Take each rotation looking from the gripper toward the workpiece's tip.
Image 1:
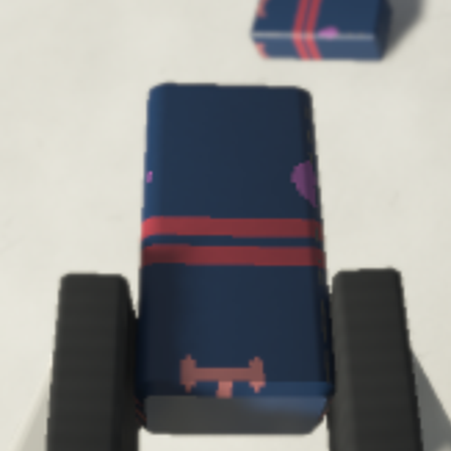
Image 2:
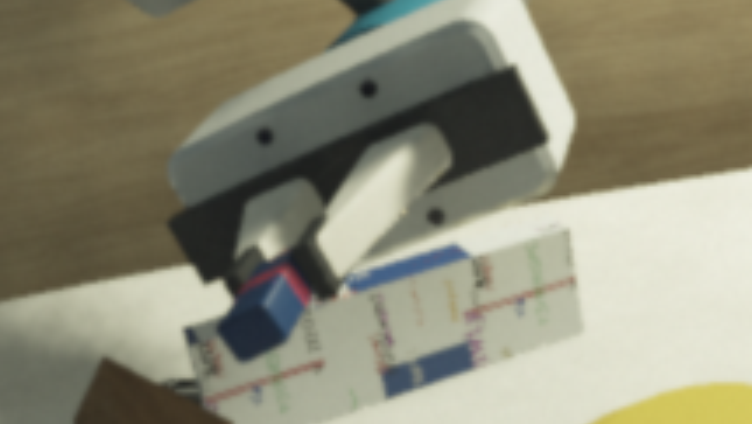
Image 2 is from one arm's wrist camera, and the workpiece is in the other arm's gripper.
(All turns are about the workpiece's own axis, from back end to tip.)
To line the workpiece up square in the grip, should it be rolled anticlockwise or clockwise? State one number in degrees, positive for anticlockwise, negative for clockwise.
4

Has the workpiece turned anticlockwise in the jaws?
no
